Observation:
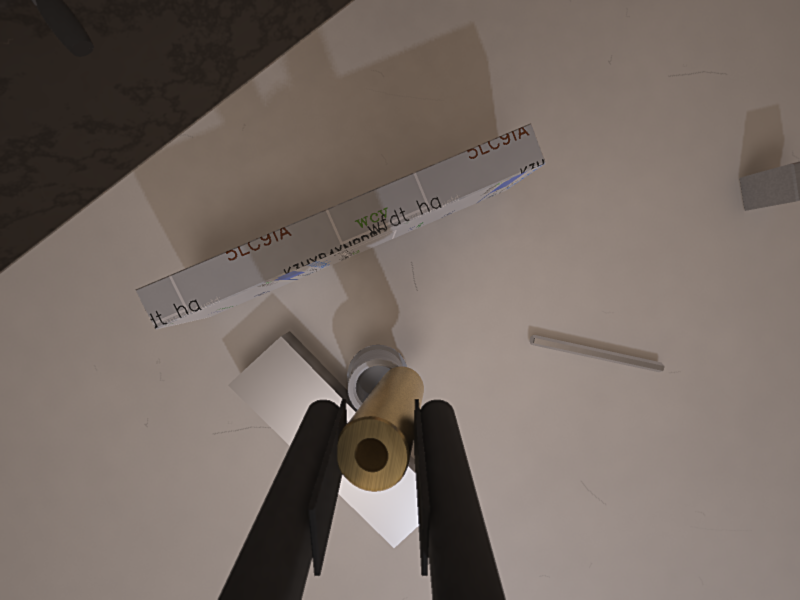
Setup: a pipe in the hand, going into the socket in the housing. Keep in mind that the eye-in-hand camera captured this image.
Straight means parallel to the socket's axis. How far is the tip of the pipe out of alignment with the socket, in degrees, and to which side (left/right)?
11 degrees, right
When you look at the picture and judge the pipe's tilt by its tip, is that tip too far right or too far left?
The tip is too far right.
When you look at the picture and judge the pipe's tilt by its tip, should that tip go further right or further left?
The tip should go further left.
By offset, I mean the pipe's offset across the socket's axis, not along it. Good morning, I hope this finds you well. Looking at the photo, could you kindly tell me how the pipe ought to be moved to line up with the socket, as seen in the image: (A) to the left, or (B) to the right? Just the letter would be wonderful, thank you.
A
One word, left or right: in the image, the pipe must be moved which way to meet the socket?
left
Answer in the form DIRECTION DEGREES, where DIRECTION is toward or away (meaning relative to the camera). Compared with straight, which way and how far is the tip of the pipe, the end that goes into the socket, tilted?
away 5
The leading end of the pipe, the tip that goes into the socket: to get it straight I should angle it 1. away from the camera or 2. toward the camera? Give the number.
2
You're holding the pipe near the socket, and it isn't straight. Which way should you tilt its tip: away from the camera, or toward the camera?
toward
